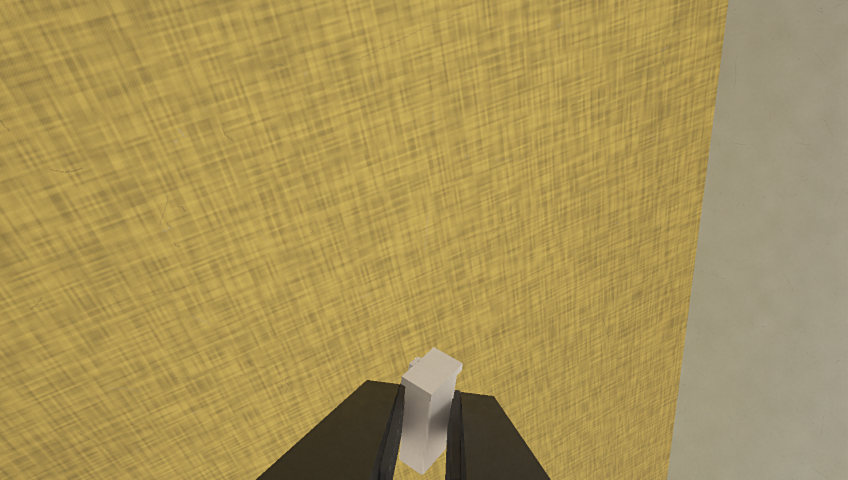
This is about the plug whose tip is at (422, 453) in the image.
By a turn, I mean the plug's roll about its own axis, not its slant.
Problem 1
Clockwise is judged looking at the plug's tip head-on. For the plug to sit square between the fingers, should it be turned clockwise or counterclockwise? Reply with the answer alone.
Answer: Clockwise

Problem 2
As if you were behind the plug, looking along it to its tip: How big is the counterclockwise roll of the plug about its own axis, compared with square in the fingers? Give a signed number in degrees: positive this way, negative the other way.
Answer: -30.8
